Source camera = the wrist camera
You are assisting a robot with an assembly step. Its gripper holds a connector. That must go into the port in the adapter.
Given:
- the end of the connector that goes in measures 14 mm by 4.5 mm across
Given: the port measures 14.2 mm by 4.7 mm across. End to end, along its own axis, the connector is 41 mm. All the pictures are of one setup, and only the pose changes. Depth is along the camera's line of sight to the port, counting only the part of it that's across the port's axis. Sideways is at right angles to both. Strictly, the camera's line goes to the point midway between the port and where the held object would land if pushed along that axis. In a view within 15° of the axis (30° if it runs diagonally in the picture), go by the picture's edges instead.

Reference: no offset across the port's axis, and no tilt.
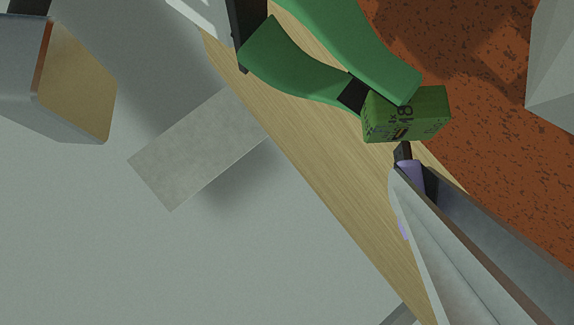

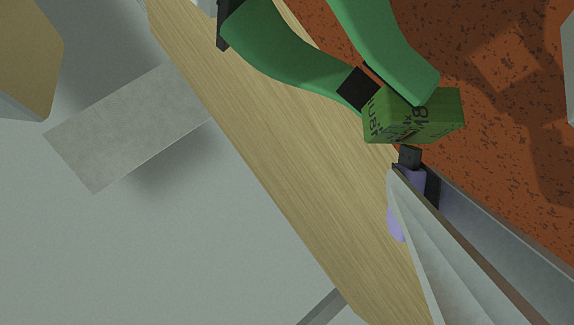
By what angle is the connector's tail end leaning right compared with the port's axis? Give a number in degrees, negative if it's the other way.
-14

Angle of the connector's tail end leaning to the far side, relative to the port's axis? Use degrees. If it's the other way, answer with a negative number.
23

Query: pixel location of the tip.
[412, 146]

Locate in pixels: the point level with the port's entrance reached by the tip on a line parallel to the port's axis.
[411, 139]

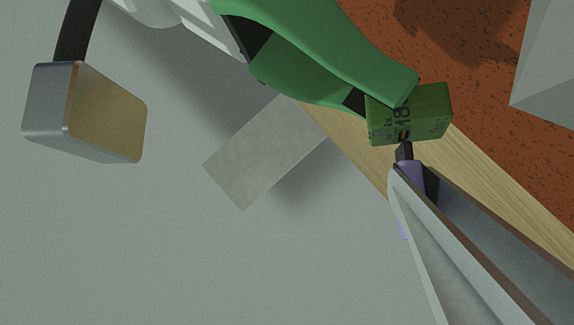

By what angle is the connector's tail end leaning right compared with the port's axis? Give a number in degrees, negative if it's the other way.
-2

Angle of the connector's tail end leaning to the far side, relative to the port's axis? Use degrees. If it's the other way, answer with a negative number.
0

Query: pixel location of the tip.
[403, 145]

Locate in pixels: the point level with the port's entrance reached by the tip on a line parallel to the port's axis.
[402, 139]

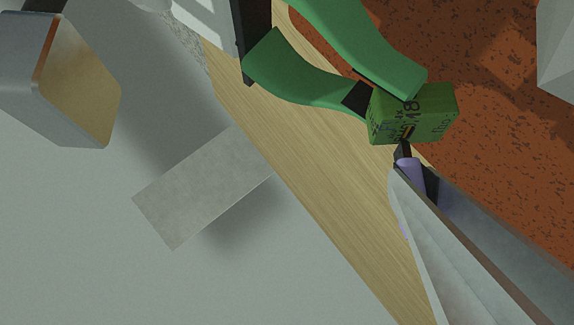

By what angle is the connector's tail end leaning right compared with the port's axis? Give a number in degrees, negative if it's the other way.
-1

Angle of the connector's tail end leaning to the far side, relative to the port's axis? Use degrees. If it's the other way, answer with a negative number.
-1

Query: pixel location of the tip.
[401, 146]

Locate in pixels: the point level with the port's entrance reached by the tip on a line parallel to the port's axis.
[400, 141]

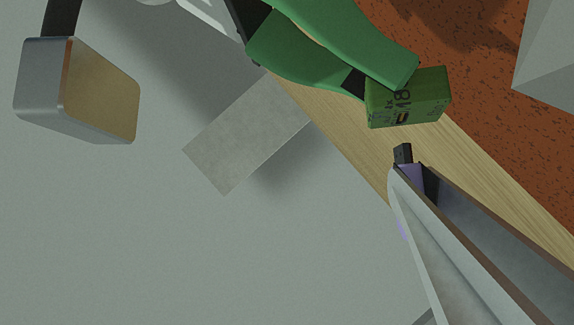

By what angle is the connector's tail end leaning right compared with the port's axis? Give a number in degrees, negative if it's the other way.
-1

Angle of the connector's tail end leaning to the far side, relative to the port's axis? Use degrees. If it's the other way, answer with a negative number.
8

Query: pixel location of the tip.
[402, 145]

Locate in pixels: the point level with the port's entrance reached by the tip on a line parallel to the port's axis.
[398, 119]

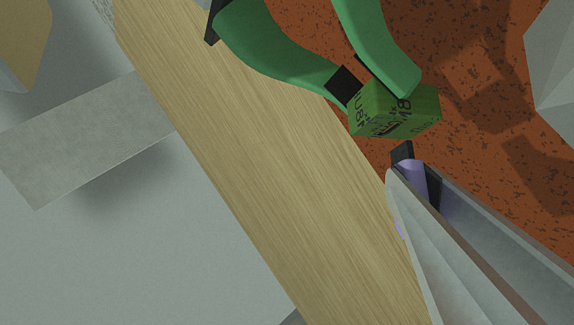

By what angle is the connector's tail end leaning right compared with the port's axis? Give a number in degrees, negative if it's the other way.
0

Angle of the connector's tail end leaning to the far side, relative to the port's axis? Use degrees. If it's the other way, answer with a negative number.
-1

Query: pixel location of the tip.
[402, 145]

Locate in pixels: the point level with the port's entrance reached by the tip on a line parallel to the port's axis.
[400, 131]

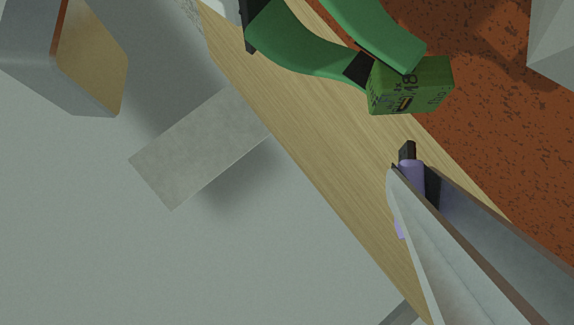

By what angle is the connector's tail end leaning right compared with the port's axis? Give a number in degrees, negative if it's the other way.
-6

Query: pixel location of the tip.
[407, 145]

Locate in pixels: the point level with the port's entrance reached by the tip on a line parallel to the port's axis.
[401, 105]
